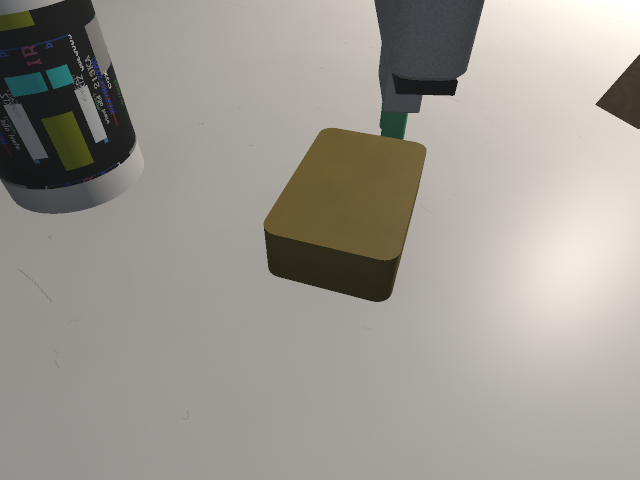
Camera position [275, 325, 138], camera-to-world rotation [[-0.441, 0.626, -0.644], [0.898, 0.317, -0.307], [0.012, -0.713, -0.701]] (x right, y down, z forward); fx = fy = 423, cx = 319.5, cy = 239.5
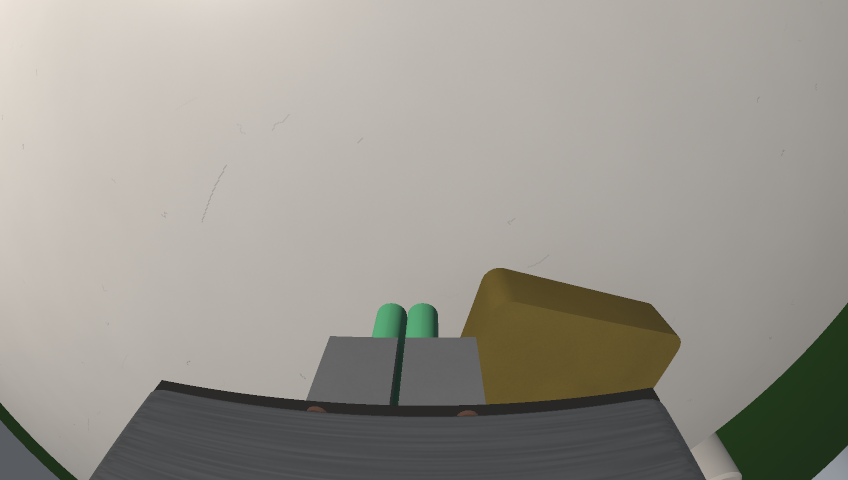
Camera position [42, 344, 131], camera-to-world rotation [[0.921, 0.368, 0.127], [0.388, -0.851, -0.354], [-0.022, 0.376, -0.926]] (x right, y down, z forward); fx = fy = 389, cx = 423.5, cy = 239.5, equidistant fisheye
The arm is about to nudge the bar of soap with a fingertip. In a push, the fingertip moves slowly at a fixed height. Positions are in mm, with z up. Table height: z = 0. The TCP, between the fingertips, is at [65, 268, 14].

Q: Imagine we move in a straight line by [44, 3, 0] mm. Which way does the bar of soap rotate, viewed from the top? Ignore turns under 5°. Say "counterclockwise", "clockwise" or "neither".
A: neither
